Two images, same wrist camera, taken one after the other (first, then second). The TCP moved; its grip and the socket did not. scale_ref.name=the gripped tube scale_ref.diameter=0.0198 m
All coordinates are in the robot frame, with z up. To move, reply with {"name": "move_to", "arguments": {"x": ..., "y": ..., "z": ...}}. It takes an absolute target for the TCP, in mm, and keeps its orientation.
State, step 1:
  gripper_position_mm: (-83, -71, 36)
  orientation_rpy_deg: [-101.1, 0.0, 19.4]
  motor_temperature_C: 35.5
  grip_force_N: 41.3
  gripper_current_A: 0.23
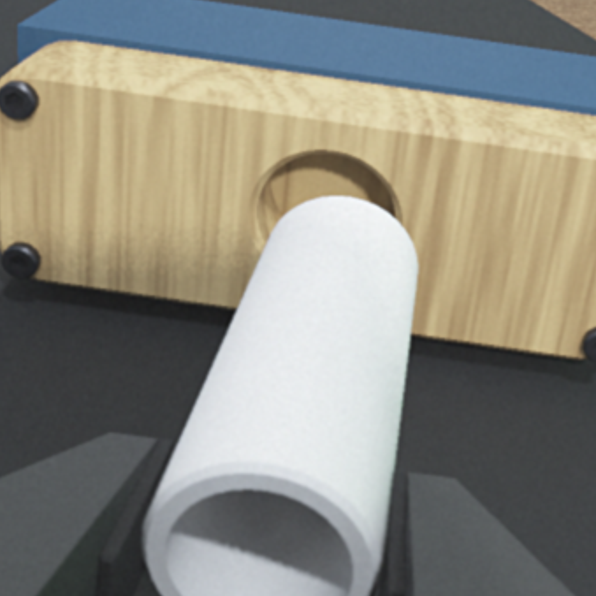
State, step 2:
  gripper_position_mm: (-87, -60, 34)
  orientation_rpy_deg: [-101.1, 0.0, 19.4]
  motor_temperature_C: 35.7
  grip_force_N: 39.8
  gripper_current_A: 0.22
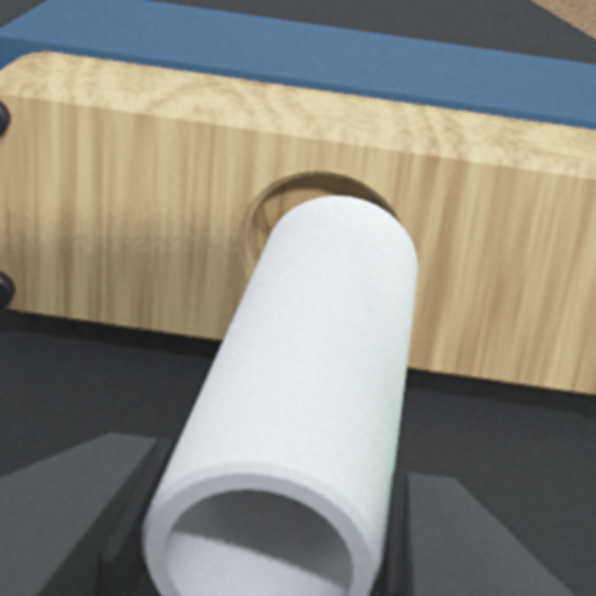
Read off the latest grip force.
39.8 N

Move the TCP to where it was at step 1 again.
{"name": "move_to", "arguments": {"x": -83, "y": -71, "z": 36}}

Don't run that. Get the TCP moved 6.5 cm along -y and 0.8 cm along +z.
{"name": "move_to", "arguments": {"x": -87, "y": -125, "z": 42}}
